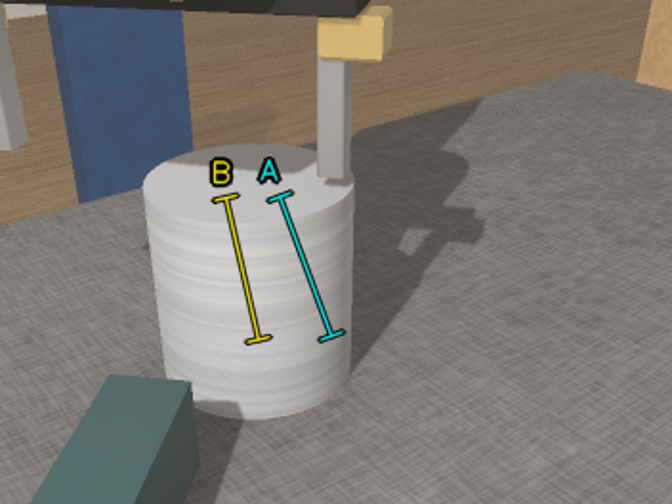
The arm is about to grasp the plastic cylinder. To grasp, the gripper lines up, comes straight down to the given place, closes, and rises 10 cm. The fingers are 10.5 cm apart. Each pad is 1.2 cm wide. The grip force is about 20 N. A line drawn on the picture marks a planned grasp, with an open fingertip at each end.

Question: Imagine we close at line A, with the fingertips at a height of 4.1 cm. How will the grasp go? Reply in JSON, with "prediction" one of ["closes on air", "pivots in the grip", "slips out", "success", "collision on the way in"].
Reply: {"prediction": "success"}
